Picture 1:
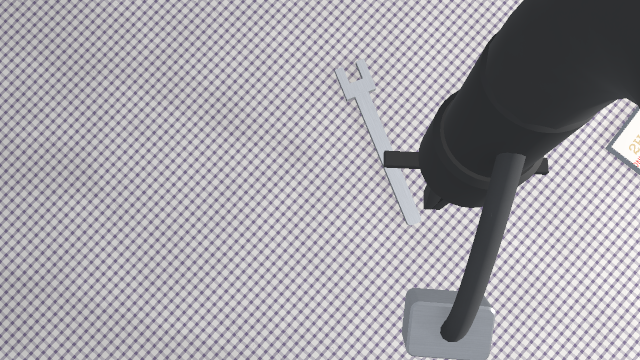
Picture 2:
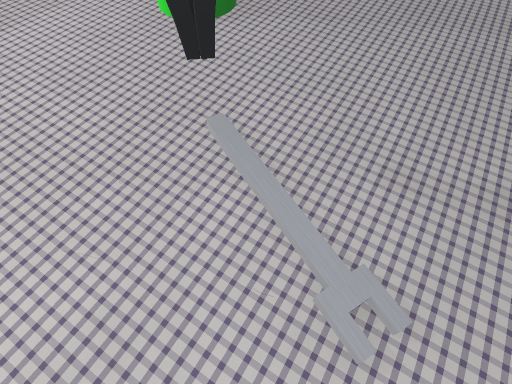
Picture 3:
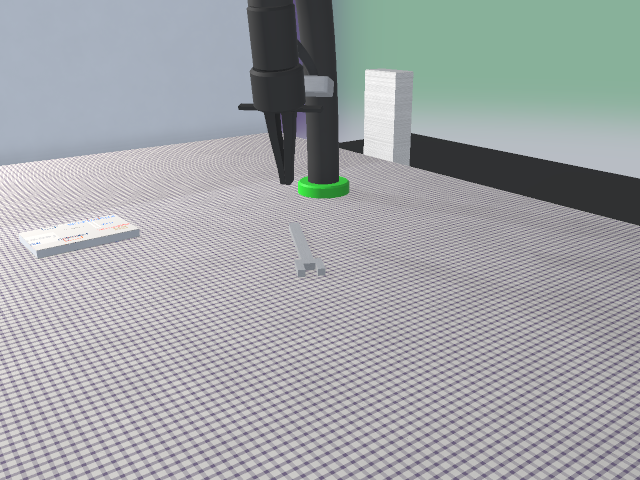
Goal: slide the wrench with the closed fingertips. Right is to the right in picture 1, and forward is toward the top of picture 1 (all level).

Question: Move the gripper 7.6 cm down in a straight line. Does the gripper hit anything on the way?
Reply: Yes
